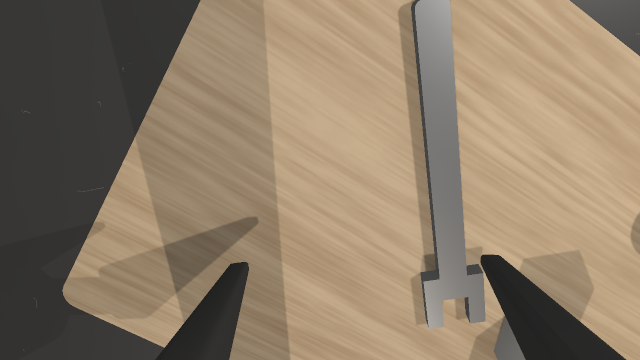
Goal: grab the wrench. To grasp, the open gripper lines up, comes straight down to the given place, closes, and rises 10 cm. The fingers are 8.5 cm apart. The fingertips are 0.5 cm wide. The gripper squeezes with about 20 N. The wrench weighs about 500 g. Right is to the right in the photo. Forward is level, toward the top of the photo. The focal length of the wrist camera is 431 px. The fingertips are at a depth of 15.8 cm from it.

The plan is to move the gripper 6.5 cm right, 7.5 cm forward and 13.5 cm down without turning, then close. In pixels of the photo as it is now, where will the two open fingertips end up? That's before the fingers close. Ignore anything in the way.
(388, 26) and (535, 19)

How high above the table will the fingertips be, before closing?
0.8 cm

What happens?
It swings in the fingers, since they grip too far from its center of mass.
